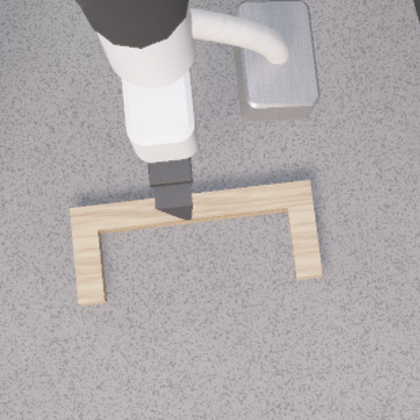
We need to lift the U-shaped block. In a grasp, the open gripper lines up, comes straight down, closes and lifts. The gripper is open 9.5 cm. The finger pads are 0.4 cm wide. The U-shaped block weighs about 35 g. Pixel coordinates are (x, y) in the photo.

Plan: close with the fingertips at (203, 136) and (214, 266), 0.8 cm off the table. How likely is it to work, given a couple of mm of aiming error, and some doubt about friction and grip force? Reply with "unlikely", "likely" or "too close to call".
likely
